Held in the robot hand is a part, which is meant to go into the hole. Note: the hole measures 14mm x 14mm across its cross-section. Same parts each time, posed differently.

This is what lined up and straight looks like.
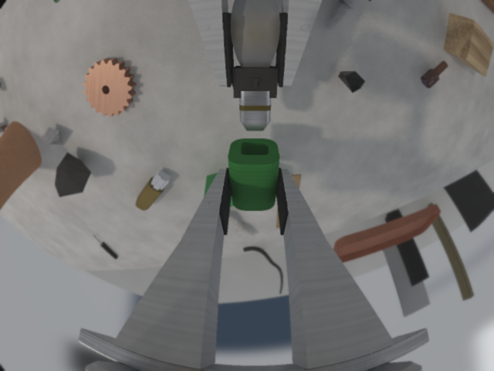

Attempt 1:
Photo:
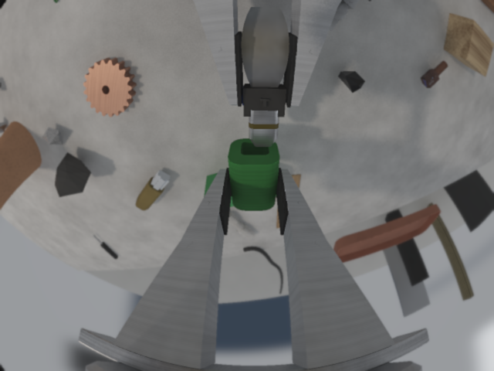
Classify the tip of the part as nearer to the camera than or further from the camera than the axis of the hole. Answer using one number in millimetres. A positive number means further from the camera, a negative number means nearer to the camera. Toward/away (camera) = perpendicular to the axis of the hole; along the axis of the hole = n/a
0.8
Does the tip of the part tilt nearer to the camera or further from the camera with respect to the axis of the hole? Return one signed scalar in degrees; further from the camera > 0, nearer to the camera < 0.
0
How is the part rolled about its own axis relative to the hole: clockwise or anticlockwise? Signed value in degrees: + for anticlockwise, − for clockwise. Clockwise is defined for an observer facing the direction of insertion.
-1
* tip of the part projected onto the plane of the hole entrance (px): (262, 147)
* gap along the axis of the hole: 2.6 mm

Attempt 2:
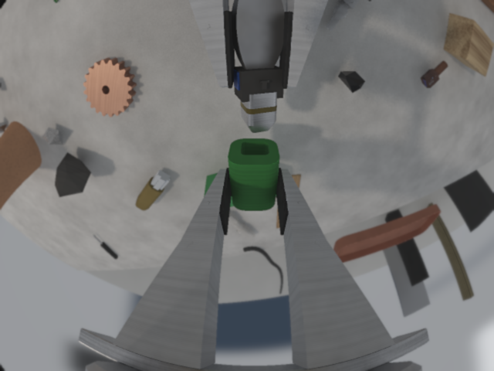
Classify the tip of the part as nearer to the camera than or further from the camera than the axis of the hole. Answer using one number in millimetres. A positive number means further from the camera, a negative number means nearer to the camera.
-0.8
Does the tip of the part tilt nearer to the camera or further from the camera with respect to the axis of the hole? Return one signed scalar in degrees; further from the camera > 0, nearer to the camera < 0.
5
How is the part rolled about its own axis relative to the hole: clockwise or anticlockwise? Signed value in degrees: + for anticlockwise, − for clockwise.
19
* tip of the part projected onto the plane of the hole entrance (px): (257, 148)
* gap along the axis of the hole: 11.5 mm

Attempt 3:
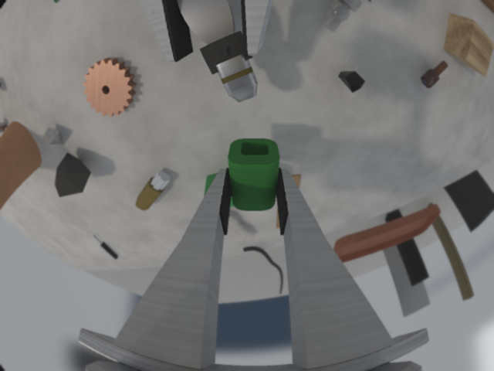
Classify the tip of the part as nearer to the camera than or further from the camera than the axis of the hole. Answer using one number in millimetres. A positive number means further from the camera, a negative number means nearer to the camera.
1.8
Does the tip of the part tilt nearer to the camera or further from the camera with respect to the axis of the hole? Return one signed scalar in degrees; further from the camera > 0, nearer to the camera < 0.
-2
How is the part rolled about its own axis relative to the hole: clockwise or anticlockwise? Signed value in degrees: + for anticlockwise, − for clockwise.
0
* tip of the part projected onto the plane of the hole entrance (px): (248, 146)
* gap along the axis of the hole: 25.8 mm

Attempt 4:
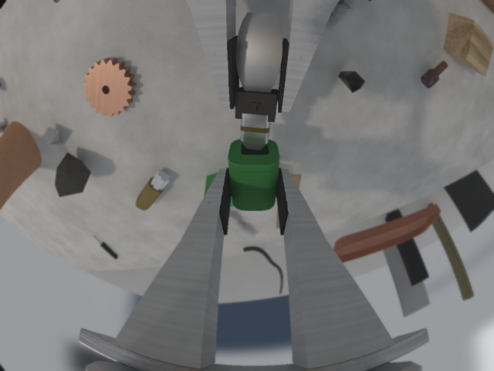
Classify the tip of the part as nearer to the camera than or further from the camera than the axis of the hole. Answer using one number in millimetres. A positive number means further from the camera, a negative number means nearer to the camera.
2.0
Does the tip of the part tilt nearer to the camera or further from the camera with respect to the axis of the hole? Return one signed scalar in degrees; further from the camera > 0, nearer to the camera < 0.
0
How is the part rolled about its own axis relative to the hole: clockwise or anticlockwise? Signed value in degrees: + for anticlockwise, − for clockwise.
-9
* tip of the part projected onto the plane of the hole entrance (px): (255, 146)
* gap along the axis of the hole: 0.3 mm

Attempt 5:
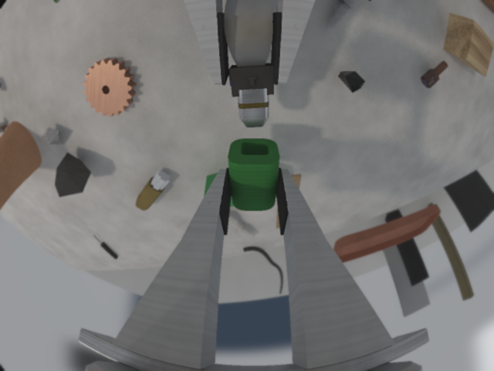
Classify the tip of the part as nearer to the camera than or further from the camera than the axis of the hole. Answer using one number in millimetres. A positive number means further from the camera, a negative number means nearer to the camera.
3.2
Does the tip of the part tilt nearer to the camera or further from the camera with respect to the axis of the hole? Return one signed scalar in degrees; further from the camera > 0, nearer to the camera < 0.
2
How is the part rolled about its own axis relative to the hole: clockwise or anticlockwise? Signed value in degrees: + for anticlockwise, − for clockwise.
1
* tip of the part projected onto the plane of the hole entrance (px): (254, 144)
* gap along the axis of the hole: 12.0 mm

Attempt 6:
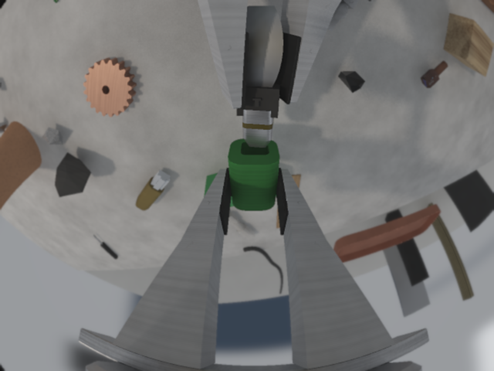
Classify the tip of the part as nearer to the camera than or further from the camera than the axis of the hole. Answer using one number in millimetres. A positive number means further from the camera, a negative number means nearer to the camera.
-0.4
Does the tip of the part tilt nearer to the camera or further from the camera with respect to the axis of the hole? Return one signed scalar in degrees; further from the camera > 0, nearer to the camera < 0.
0
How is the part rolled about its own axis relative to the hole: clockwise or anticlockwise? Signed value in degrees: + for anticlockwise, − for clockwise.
-8
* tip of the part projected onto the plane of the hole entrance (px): (258, 148)
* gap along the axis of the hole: 3.0 mm

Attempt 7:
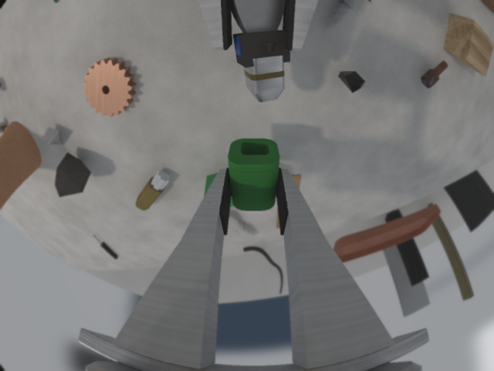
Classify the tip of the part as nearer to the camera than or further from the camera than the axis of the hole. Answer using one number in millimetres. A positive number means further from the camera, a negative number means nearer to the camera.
-2.2
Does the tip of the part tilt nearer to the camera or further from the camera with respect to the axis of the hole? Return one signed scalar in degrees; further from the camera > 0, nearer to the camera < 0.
8
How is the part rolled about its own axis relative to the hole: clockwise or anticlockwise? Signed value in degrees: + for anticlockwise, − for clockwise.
18
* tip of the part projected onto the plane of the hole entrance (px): (264, 150)
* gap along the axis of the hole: 26.9 mm
